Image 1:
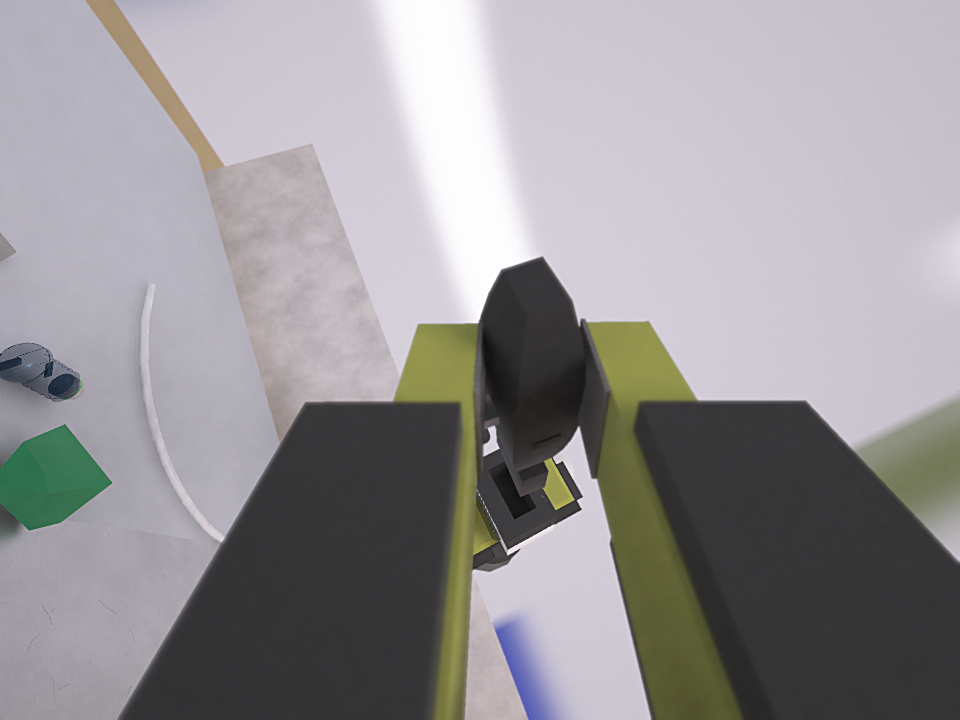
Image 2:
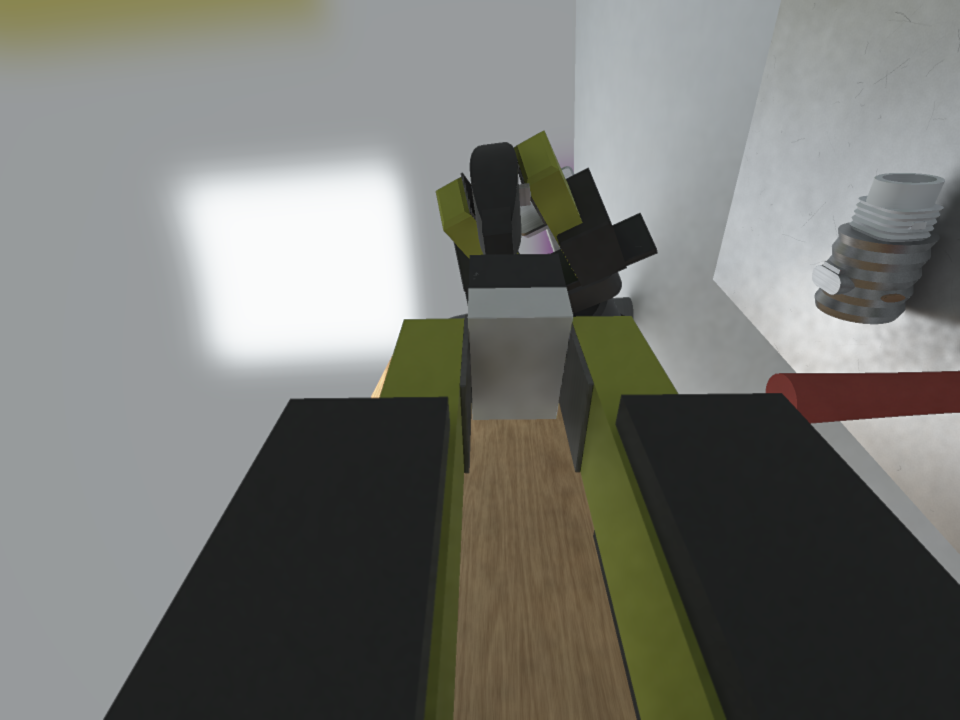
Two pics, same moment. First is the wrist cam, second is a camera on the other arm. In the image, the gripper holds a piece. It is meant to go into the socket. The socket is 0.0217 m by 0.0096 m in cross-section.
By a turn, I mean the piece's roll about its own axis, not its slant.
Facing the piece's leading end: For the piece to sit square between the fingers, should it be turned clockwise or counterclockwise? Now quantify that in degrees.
Counterclockwise, 21.7°
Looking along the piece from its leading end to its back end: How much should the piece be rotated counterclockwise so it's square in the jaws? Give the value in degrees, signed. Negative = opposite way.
21.7
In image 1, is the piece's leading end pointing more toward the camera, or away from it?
Away
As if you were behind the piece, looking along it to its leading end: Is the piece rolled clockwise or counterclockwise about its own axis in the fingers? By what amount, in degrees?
Counterclockwise, 21.7°
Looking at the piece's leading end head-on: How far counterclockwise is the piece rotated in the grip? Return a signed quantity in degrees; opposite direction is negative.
-21.7
